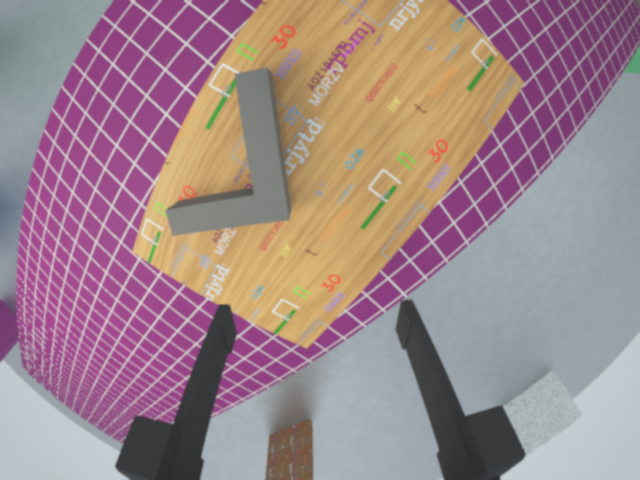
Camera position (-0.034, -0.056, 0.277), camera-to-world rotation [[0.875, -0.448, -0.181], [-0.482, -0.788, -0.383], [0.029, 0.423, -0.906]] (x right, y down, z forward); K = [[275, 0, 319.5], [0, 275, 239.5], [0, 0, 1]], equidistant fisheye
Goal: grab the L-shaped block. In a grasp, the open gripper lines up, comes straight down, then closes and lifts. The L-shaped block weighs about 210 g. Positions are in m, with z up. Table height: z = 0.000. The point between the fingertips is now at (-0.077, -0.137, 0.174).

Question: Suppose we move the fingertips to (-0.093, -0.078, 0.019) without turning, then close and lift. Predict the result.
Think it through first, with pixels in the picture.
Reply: Open fingertips: (227, 173) and (312, 169)
Their height above the table: 0.019 m
Way in: clear.
The fingers overlap it by 0.016 m from their tips.
Width at the pads: 0.030 m
Once gripped, the pads press on it about 5° from head-on.
Weight: about 210 g
Center of mass: (242, 173), 0.026 m horizontally from the middle of where it's gripped
The pads can hold that.
Answer: It's held firmly, and lifts cleanly.
